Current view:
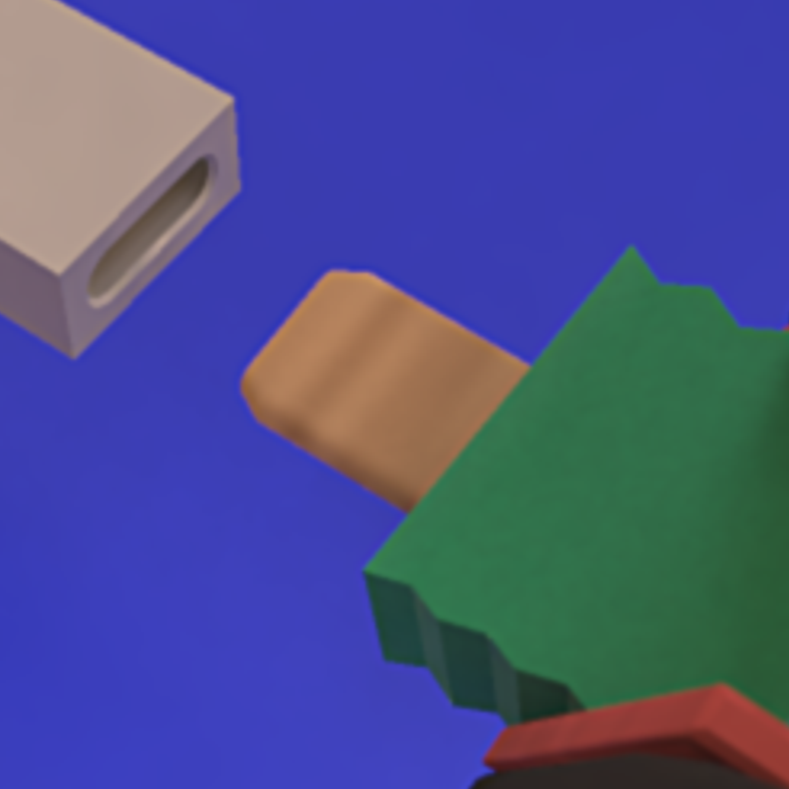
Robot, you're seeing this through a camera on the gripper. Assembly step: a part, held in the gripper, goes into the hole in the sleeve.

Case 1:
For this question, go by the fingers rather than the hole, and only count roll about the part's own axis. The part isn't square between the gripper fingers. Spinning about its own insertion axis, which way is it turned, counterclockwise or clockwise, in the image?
clockwise

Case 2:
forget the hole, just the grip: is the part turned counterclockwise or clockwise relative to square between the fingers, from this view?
clockwise

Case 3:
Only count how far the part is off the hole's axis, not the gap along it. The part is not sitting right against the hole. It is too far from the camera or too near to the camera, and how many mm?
Too near to the camera, by 1.2 mm.

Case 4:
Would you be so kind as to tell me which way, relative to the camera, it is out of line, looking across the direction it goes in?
Toward the camera

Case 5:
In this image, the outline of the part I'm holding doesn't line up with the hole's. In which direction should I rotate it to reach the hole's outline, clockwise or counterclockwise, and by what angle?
Clockwise, 9°.

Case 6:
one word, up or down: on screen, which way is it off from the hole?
down

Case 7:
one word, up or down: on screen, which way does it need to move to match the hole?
up

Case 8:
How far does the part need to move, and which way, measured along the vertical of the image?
1.0 mm toward the top
